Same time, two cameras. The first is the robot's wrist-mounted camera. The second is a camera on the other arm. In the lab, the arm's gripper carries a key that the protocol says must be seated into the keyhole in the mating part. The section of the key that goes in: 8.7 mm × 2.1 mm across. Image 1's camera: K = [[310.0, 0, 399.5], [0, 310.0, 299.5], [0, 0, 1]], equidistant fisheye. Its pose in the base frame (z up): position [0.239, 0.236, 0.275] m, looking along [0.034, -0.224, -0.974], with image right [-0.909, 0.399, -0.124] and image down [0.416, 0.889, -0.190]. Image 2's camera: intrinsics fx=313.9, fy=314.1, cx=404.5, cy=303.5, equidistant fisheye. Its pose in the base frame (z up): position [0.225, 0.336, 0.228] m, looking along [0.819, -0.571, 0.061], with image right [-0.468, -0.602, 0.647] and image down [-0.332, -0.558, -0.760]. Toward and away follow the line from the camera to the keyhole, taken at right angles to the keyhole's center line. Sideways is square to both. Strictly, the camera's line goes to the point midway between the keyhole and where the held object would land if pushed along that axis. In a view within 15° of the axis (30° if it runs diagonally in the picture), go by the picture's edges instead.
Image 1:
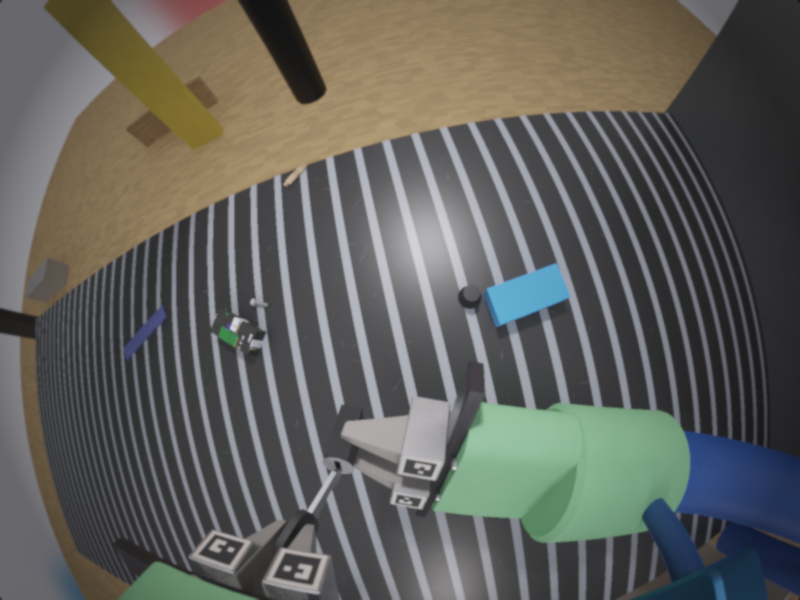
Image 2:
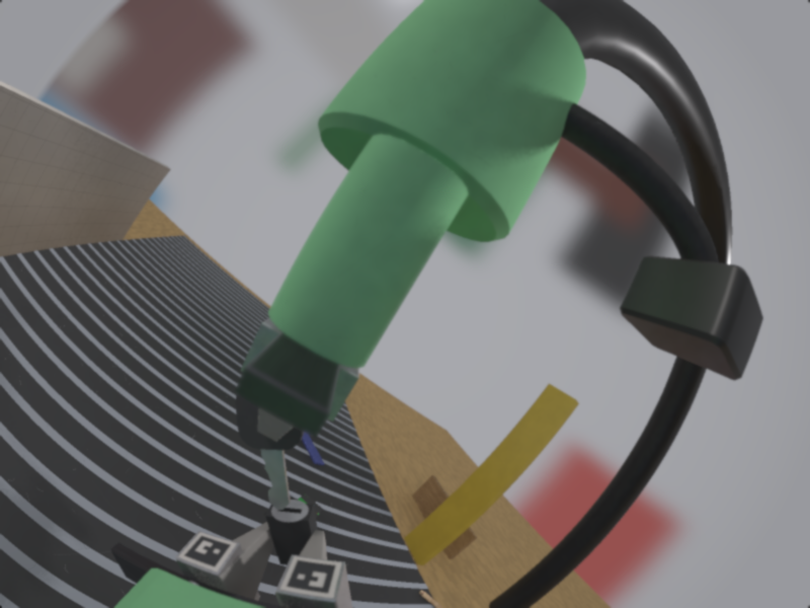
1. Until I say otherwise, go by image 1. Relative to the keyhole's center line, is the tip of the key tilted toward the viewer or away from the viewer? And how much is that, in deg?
Toward, 6°
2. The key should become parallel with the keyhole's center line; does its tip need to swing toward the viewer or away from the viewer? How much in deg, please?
Away, 6°
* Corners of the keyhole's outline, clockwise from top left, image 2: (279, 506), (302, 509), (300, 513), (277, 511)
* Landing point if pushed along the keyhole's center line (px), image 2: (280, 509)
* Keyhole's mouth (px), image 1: (338, 466)
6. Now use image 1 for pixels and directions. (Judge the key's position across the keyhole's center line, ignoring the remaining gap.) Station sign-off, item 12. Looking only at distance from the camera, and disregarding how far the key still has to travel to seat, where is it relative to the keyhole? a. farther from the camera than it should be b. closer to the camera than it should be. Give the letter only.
a
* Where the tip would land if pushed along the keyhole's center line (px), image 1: (339, 469)
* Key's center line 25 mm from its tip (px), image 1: (312, 514)
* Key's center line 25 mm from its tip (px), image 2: (272, 449)
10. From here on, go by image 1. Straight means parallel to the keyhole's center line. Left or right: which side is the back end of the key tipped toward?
Left
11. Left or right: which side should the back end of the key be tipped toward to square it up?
Right
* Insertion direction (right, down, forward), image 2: [0.00, 1.00, 0.05]
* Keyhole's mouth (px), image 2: (289, 510)
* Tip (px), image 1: (338, 470)
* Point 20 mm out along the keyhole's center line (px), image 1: (326, 504)
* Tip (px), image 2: (280, 508)
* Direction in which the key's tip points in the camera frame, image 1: [0.36, -0.50, 0.79]
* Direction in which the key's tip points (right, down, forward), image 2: [0.06, 0.98, -0.18]
